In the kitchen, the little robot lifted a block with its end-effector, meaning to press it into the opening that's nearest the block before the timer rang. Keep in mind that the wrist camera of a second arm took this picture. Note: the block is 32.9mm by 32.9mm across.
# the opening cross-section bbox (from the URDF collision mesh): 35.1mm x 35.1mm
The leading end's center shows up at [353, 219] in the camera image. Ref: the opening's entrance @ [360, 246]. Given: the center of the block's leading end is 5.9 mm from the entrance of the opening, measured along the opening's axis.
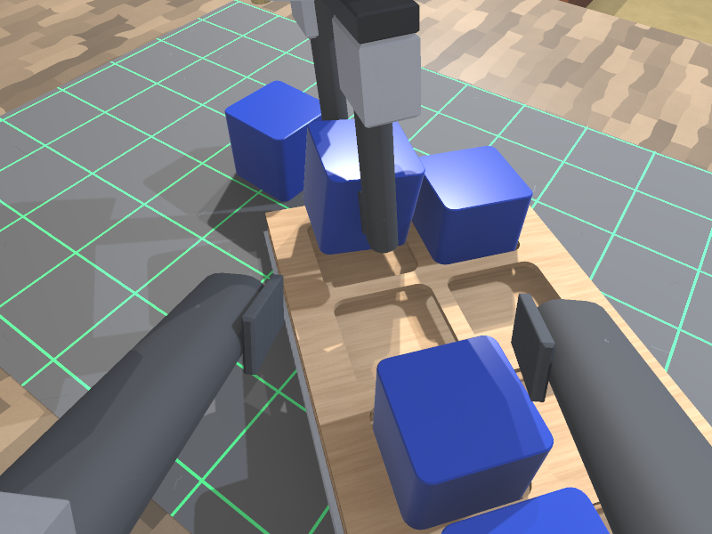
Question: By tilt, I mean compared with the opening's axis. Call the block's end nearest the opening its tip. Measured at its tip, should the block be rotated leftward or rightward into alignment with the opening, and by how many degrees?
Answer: Rightward, 6°
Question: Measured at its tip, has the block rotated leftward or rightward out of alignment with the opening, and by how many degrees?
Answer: Leftward, 6°
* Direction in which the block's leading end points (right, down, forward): [-0.12, 0.66, 0.74]
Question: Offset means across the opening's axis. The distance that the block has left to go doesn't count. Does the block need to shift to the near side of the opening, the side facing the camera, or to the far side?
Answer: near
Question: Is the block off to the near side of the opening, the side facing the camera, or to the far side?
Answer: far
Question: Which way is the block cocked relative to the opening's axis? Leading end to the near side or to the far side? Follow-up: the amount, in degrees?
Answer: Far side, 2°
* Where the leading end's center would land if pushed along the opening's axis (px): [353, 231]
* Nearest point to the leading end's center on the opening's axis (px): [361, 234]
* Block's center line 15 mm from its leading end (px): [358, 188]
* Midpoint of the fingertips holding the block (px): [359, 200]
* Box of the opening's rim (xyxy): [304, 209, 421, 289]
